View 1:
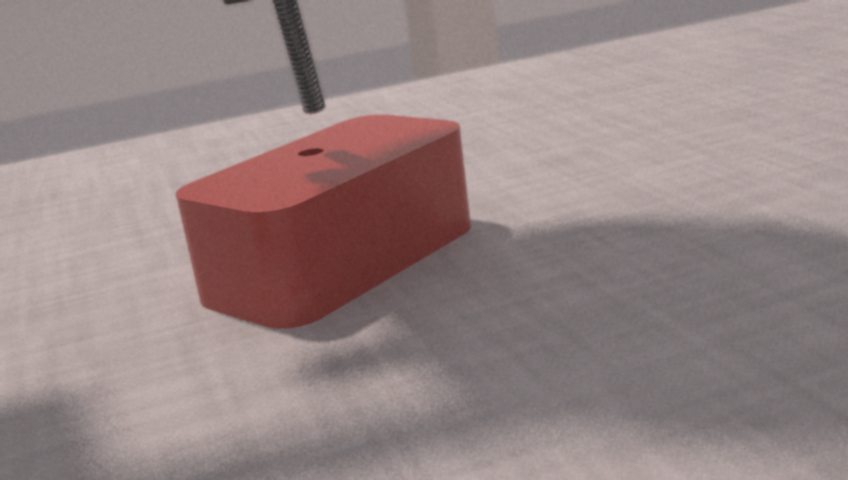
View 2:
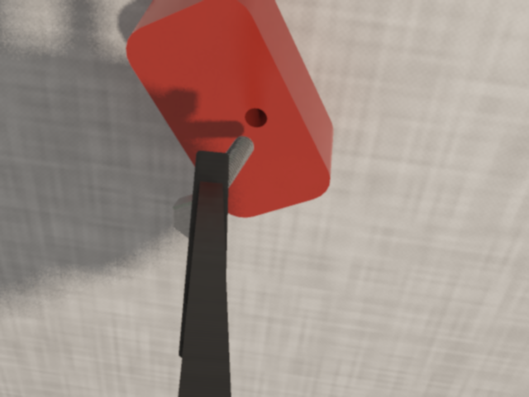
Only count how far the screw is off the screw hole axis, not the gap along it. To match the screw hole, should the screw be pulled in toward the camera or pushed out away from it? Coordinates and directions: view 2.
Pulled in

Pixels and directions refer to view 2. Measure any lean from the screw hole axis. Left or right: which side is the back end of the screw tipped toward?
Left

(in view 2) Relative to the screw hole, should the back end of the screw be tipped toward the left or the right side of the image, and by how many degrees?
Toward the right side, 10 degrees

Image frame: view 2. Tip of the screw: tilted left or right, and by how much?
Right by 10°

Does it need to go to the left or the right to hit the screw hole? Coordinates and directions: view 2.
right

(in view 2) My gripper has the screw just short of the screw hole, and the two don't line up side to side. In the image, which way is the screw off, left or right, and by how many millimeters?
Left, 1.4 mm

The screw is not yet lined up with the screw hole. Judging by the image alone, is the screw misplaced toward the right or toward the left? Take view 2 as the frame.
Toward the left

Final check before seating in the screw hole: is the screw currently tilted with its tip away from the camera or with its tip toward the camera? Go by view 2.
It is tilted with its tip 6° away from the camera.

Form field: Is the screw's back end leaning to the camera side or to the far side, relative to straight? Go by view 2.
The back end leans 6° to the camera side.
